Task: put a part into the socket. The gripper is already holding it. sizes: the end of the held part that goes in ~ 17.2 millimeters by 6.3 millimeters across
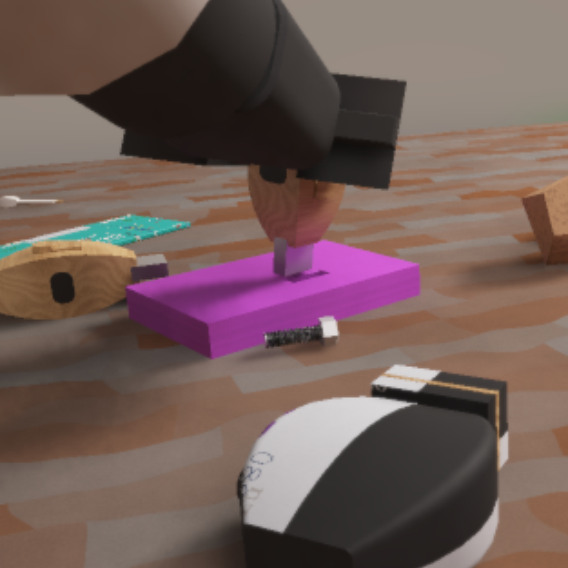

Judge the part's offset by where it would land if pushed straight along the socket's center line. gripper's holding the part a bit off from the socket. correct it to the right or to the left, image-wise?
to the right

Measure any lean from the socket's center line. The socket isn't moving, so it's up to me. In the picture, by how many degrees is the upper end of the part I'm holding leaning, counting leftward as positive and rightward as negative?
-7.4°

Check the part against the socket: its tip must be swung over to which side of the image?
Right

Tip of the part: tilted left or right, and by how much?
Left by 7.4°
